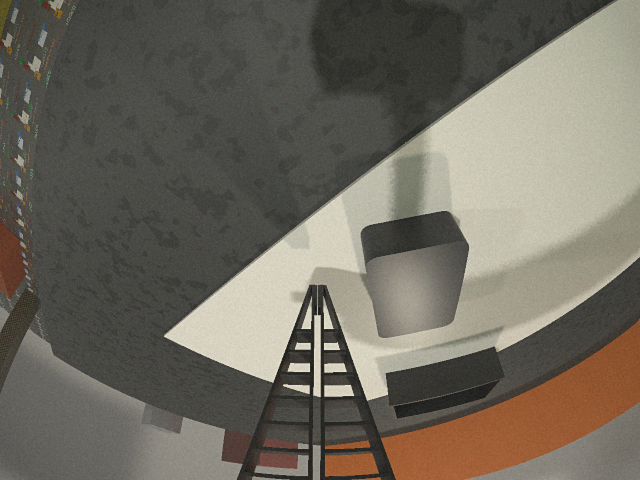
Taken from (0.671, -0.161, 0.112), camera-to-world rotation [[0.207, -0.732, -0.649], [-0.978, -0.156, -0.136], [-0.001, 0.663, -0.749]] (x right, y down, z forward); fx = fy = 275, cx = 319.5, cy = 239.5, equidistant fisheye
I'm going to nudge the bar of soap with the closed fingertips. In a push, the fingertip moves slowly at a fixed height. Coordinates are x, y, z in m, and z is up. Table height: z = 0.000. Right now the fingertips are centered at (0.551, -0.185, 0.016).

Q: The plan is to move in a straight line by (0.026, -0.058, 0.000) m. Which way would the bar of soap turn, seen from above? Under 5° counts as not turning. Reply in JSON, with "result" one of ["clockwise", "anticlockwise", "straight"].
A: {"result": "clockwise"}

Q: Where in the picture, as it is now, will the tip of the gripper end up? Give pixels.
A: (430, 272)

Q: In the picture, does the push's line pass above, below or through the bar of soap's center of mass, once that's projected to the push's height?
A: Above it
